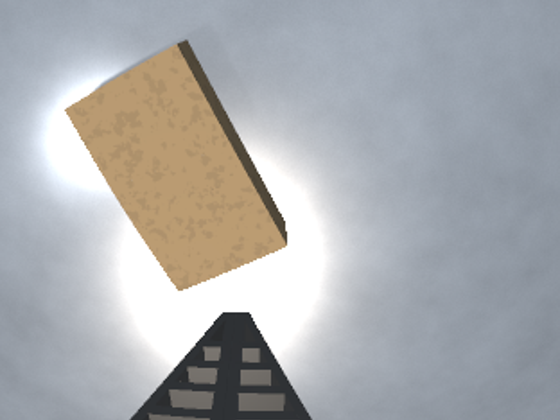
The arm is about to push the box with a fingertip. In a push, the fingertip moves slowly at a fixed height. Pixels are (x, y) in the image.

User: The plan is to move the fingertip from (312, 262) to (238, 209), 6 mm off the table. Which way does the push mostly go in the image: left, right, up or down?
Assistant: left

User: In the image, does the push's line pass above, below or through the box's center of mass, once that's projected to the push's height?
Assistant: Through it

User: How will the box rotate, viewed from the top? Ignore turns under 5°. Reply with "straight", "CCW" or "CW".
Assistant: straight
